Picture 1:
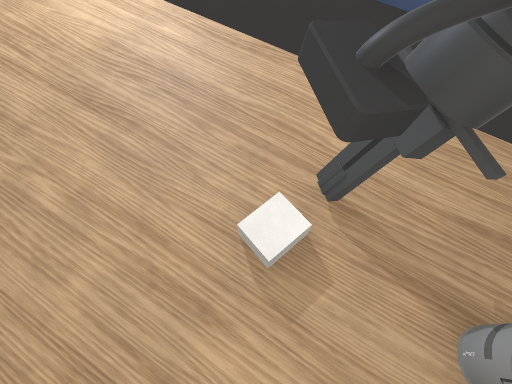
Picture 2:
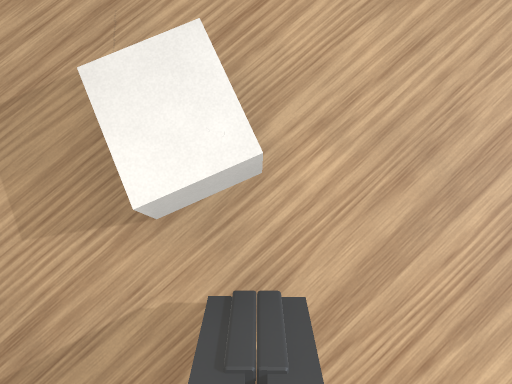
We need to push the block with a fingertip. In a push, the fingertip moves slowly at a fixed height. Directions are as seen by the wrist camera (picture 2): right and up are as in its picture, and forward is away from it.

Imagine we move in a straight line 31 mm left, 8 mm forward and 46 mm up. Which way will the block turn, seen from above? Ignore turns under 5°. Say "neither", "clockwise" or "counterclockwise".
clockwise

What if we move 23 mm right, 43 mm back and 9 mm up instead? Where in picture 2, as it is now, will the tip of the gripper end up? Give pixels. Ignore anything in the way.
(373, 334)
